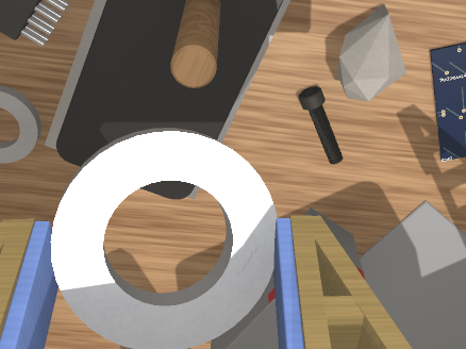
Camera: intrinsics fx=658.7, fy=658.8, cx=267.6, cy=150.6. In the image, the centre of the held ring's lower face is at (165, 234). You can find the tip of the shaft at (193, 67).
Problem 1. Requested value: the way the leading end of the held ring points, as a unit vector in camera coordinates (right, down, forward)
[-0.24, -0.13, 0.96]
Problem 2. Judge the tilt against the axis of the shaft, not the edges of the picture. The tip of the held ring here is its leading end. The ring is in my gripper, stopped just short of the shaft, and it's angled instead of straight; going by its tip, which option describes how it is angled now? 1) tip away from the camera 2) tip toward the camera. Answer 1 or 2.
1
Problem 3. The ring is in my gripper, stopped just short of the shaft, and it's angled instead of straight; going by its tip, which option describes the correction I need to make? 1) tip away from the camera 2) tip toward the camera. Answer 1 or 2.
2
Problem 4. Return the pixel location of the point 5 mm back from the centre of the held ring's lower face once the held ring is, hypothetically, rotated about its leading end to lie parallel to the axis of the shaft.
(162, 255)
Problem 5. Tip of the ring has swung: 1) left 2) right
1
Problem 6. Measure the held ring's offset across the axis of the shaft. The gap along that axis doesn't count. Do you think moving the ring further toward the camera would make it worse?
Yes
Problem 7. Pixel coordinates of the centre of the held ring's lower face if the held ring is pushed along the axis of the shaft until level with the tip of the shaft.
(194, 53)
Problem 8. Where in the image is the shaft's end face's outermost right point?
(213, 71)
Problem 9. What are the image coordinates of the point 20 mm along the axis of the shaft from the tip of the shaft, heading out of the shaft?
(188, 99)
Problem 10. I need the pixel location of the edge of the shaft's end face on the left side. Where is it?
(173, 64)
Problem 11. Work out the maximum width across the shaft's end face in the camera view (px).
40
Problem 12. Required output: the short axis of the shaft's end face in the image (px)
37
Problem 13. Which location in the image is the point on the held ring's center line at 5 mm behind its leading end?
(169, 243)
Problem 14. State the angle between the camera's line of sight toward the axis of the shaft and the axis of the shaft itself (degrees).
21
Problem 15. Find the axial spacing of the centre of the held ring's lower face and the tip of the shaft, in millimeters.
78.2
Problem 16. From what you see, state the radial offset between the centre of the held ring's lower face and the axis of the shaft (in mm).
3.9
